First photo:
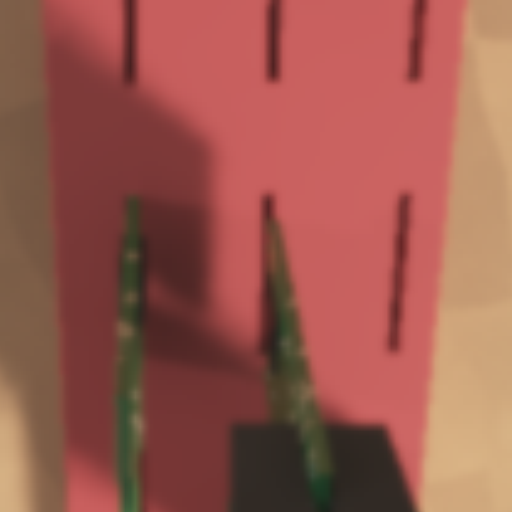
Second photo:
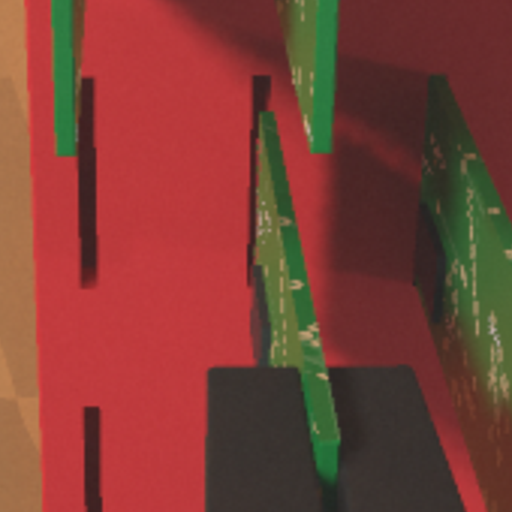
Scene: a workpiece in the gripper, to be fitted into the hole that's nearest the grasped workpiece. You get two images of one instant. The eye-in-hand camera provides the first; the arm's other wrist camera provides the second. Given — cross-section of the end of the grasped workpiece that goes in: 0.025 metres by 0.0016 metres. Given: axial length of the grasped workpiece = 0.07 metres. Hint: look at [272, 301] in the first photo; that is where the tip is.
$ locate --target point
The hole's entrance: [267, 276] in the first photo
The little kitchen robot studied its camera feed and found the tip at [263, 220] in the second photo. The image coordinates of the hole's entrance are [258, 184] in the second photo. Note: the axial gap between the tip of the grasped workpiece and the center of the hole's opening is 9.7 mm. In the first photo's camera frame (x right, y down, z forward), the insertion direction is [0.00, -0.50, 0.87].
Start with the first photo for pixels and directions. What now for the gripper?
It's lined up and straight, so slide it straight in.

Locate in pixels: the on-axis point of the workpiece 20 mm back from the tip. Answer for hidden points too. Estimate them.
[282, 363]

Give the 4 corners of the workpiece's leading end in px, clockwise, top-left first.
[268, 217], [280, 217], [275, 381], [264, 381]

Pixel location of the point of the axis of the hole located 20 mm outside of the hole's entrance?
[276, 332]

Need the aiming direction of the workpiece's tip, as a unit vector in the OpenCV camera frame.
[0.00, -0.50, 0.86]

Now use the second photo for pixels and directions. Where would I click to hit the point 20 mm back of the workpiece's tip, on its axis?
[276, 300]

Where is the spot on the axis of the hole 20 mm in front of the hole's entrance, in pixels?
[270, 258]

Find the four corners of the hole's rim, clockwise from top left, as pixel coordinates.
[252, 75], [271, 75], [264, 287], [246, 287]

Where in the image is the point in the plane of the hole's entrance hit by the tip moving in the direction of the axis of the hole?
[257, 185]

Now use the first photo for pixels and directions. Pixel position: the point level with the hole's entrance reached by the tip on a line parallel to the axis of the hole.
[267, 275]

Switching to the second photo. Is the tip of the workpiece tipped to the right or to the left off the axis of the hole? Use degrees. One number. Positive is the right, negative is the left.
0.0
